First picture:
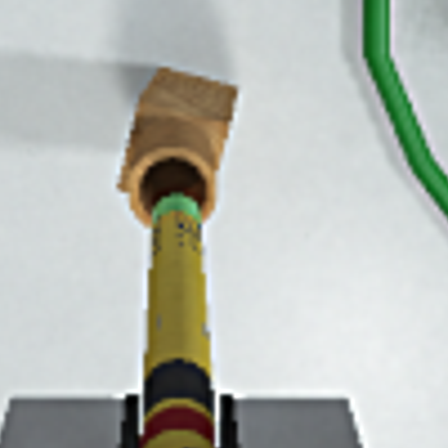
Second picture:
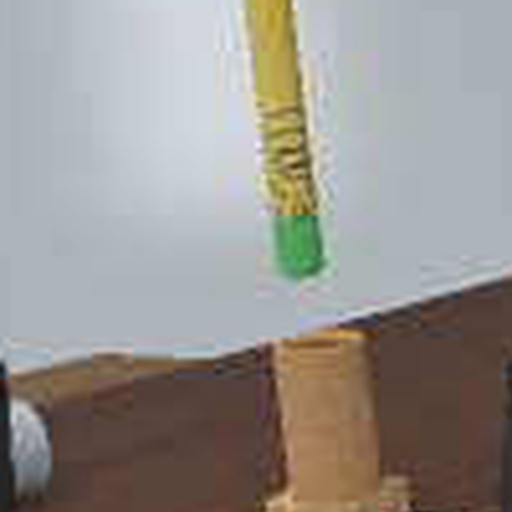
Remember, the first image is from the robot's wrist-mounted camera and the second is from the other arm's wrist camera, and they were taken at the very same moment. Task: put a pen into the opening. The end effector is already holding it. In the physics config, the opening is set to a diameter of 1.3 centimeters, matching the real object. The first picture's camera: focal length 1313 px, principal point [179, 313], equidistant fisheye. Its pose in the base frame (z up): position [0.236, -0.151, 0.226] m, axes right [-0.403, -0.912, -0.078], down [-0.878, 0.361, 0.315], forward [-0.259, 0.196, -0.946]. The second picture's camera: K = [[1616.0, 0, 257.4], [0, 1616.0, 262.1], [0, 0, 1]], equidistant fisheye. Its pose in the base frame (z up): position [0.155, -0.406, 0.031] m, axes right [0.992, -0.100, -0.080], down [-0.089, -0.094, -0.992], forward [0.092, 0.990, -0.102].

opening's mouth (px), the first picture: [172, 191]
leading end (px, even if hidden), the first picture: [176, 217]
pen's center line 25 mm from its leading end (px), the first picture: [176, 258]
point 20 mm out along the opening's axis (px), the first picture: [171, 219]
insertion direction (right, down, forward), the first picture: [0.00, -0.33, 0.94]
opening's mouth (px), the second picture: [318, 341]
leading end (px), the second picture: [302, 274]
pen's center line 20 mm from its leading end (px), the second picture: [288, 168]
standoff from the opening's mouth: 13 mm
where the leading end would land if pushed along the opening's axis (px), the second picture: [310, 342]
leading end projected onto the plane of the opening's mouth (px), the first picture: [176, 199]
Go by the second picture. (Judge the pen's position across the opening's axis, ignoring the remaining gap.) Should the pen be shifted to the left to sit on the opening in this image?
No
